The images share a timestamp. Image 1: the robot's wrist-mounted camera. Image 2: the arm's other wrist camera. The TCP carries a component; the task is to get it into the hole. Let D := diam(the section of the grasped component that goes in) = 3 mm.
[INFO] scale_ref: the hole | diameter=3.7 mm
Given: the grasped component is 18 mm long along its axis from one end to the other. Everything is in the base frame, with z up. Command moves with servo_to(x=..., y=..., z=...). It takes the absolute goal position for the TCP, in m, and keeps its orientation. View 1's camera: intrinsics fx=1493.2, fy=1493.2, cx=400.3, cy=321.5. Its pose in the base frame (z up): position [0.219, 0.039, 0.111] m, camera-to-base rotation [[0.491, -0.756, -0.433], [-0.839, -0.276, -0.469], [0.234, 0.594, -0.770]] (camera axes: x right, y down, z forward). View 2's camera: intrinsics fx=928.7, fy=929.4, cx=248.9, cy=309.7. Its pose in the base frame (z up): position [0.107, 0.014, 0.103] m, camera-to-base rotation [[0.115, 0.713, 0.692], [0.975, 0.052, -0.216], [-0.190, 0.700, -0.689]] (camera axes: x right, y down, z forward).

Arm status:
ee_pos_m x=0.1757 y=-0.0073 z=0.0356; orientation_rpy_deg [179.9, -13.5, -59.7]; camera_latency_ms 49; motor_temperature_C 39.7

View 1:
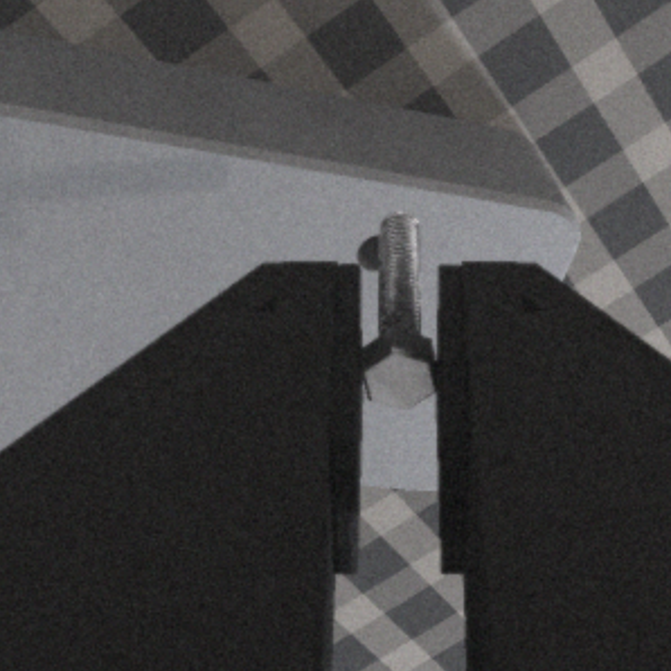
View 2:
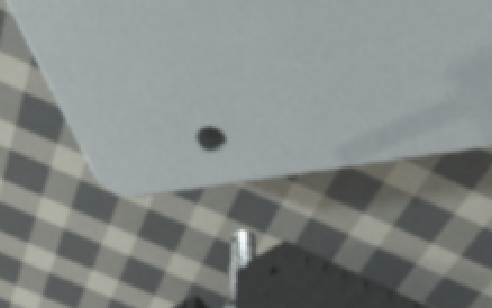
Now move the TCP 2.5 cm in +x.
servo_to(x=0.2007, y=-0.0073, z=0.0356)
